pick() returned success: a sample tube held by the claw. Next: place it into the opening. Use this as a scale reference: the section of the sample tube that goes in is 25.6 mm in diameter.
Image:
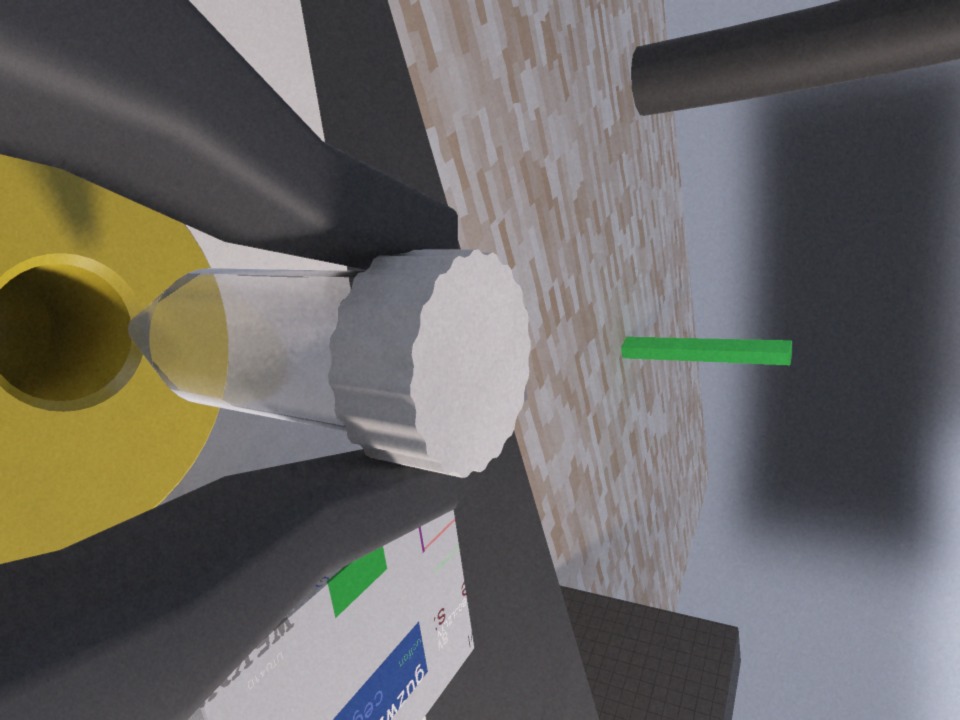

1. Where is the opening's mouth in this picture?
[70, 333]
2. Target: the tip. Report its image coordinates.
[143, 329]
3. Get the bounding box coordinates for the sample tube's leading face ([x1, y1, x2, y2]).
[128, 313, 158, 344]
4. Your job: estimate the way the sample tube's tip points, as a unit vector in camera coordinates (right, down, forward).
[-0.86, -0.09, 0.51]
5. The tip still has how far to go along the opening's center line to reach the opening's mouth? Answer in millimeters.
11 mm
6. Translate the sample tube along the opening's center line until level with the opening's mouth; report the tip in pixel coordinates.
[112, 328]
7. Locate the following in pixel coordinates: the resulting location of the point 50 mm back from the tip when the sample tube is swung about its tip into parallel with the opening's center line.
[322, 334]
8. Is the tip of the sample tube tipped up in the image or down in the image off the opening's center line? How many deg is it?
up, 2.5°
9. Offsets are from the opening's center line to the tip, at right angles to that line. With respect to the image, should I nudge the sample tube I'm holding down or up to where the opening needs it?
down
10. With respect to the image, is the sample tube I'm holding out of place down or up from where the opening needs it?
up
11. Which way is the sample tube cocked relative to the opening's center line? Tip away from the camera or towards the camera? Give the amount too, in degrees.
away, 1.0°
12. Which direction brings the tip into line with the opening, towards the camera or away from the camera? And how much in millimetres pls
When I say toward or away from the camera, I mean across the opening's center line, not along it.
towards, 9 mm
